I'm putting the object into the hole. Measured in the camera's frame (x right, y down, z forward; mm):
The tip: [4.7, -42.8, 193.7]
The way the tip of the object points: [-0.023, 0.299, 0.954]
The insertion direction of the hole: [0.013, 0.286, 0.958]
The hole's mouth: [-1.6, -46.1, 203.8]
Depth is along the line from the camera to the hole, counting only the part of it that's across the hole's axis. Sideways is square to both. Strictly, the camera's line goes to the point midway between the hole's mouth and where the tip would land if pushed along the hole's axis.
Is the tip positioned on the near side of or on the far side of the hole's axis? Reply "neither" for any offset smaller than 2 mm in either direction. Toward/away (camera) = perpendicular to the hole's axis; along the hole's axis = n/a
Near side
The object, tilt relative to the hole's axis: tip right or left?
Left
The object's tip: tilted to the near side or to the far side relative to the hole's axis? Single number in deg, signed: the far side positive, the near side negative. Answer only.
-1
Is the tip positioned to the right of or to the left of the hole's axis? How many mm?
Right, 6.3 mm
